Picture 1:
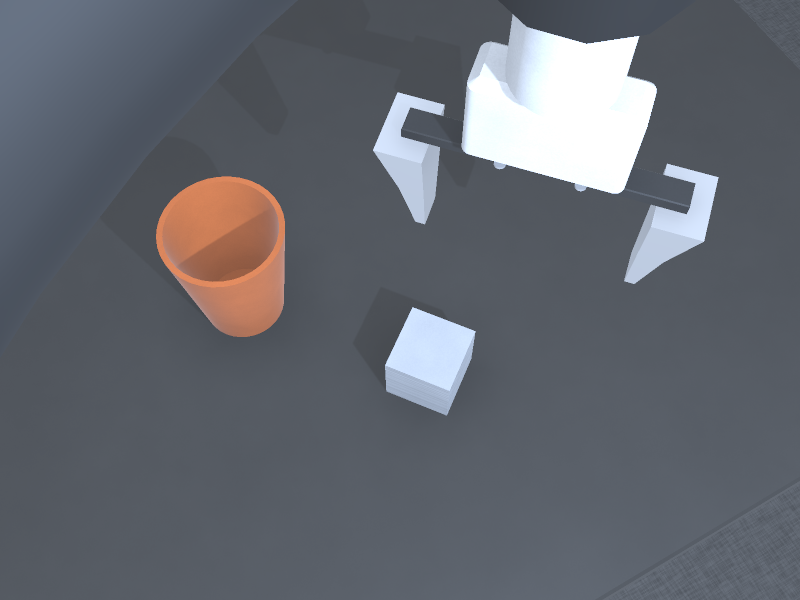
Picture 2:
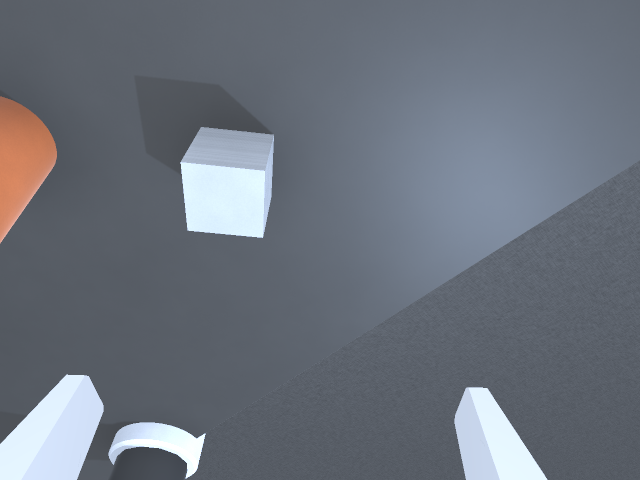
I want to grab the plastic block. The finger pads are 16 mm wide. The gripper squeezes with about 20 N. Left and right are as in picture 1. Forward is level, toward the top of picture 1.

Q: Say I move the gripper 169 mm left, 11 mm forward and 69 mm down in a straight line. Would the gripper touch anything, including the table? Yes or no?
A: No
